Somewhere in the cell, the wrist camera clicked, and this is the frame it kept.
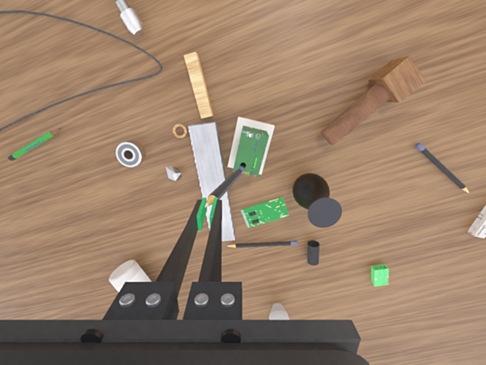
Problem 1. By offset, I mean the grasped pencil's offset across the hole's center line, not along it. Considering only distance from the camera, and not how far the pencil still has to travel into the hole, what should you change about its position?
Move it farther from the camera
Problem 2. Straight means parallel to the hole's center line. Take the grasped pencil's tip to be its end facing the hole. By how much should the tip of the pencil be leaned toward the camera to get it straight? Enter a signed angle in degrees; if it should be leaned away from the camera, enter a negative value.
4°
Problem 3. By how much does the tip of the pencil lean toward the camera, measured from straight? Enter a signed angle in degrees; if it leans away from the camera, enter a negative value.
-4°
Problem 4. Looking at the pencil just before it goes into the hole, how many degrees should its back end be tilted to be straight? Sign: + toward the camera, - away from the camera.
-4°
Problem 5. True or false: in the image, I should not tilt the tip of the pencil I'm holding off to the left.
False
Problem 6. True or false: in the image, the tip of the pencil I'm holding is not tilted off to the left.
True
